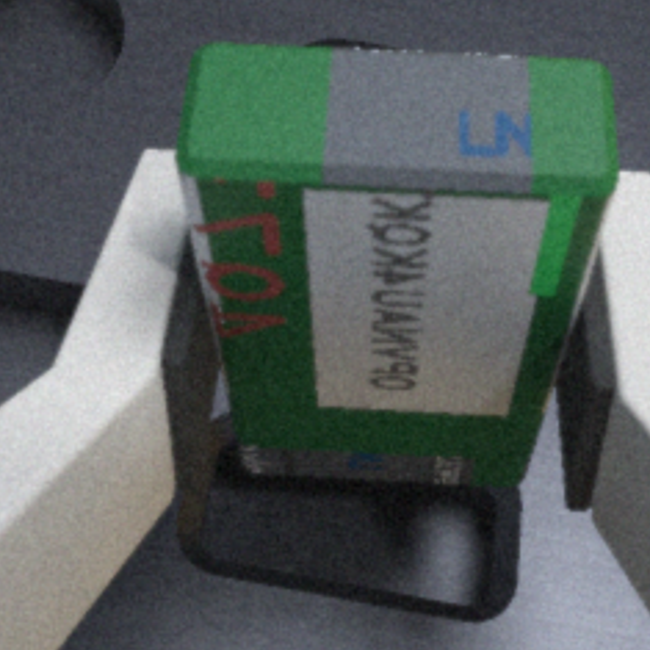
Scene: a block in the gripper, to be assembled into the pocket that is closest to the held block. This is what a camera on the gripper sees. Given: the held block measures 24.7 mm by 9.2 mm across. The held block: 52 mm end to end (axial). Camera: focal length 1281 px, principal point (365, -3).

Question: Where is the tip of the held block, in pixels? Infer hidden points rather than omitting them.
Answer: (384, 429)

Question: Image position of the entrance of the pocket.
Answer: (353, 512)

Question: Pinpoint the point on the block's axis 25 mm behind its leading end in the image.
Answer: (389, 309)

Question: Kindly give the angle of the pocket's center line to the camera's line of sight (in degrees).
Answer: 21

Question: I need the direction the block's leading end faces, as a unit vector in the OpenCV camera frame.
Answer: [0.00, 0.62, 0.79]

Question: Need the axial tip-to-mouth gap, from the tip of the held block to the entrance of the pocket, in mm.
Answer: 6.7

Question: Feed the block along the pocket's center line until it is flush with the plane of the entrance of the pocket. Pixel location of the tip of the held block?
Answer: (375, 459)

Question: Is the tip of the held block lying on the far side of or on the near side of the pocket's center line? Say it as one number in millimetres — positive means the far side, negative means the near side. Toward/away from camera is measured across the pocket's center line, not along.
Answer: +5.2

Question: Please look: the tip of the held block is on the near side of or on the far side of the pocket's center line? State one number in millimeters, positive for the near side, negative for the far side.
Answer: -5.2

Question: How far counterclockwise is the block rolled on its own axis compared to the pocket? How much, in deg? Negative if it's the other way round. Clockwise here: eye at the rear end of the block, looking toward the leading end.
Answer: +5

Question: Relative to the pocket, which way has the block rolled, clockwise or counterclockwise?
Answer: Counterclockwise

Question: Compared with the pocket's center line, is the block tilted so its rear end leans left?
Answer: Yes

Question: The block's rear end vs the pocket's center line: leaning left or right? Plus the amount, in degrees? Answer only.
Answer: 5 degrees left

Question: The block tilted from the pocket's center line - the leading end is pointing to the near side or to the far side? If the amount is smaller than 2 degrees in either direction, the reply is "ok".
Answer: Far side

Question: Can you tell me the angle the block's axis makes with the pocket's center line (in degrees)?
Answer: 7
